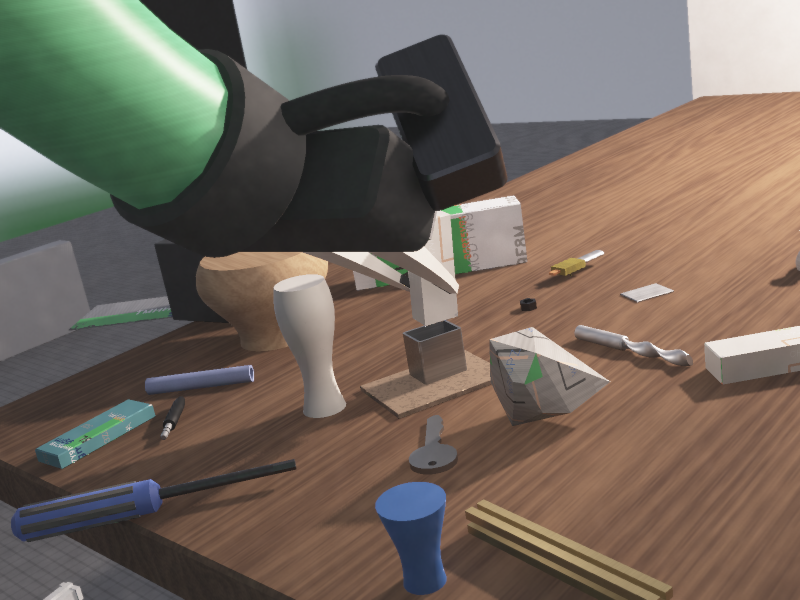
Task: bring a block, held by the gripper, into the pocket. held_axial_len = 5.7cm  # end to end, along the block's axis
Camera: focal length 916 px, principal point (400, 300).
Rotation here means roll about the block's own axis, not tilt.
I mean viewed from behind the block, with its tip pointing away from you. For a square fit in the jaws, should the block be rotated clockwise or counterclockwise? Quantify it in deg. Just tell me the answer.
counterclockwise, 28°

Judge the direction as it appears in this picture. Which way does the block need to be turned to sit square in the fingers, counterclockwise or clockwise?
counterclockwise

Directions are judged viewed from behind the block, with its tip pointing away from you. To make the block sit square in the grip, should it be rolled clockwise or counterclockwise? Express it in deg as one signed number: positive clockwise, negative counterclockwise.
-28

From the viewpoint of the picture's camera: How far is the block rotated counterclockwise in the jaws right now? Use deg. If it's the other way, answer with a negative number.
-28
